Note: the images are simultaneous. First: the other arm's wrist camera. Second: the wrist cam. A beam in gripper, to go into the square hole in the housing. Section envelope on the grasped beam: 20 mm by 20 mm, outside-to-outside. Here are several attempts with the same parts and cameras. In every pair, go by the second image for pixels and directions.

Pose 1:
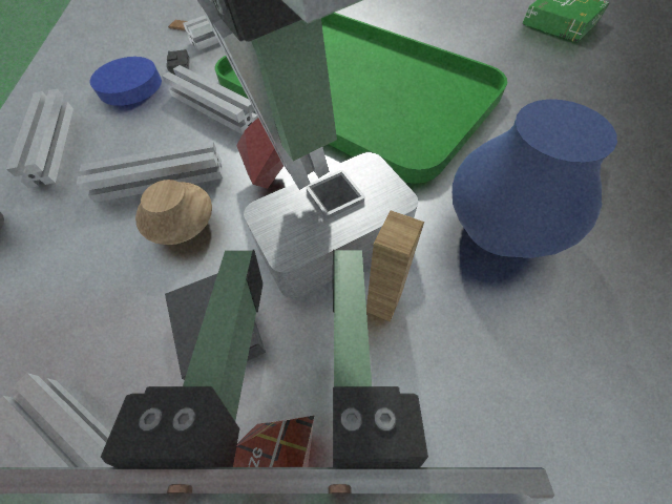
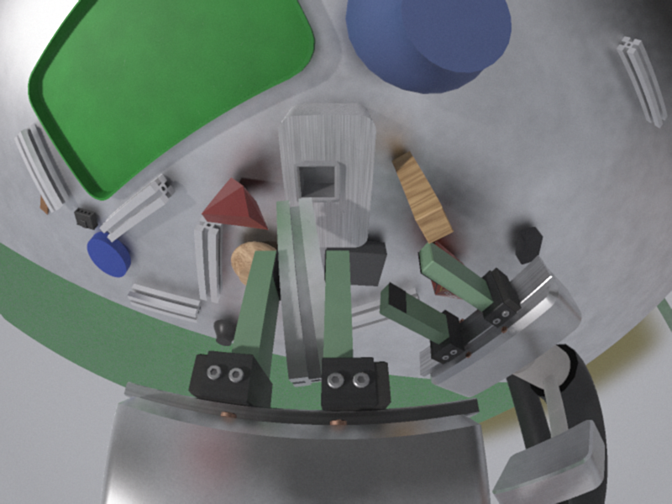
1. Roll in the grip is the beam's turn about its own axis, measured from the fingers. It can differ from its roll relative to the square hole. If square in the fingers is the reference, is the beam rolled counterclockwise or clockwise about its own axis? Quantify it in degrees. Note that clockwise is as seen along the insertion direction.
1° clockwise
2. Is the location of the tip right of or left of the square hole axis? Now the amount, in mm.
10.0 mm left
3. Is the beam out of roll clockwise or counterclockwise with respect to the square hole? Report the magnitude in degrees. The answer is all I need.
0°
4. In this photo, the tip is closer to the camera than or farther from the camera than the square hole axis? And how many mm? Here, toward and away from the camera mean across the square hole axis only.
13.5 mm farther
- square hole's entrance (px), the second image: (317, 183)
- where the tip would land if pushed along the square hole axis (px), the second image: (298, 199)

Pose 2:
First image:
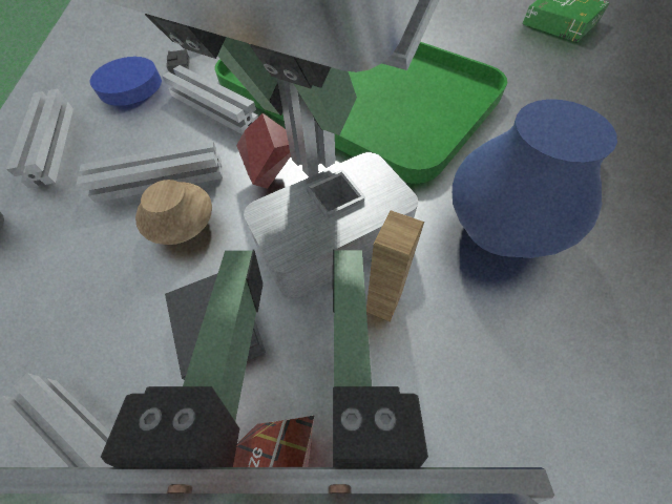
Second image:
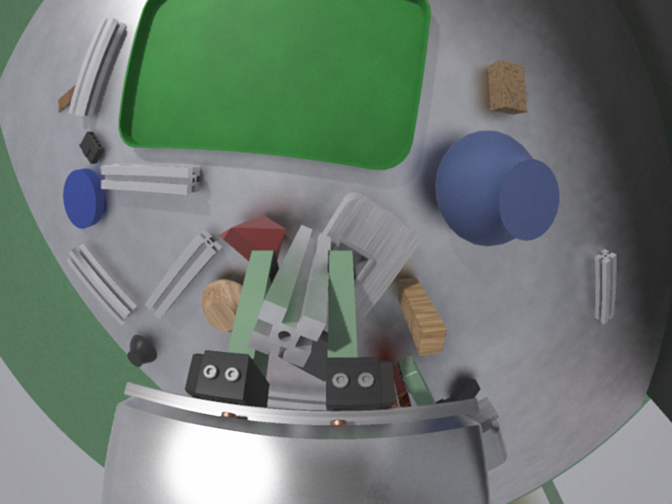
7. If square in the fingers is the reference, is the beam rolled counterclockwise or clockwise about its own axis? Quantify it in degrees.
24° clockwise
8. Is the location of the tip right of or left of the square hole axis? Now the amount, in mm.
24.6 mm left
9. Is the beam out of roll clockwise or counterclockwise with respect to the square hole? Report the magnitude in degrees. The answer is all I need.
7° counterclockwise
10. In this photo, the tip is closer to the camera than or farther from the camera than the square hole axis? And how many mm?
12.0 mm closer
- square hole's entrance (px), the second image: (347, 265)
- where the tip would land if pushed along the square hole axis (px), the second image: (310, 244)

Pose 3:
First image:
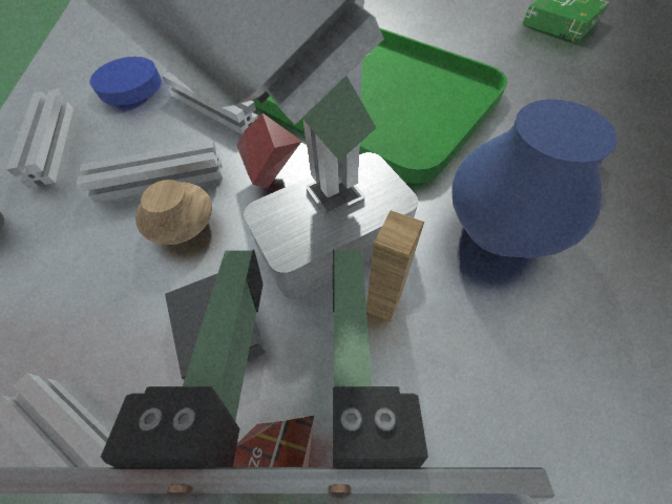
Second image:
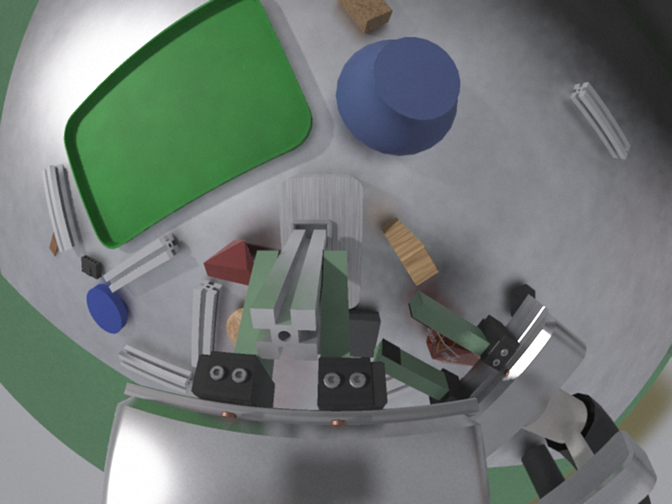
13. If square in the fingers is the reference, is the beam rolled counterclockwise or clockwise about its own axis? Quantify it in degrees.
0°
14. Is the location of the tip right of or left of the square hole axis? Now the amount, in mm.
0.0 mm
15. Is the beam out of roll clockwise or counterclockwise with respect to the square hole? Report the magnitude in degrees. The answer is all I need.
0°
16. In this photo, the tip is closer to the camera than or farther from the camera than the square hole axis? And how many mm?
0.0 mm
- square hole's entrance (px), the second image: (311, 240)
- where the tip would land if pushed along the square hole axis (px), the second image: (311, 240)
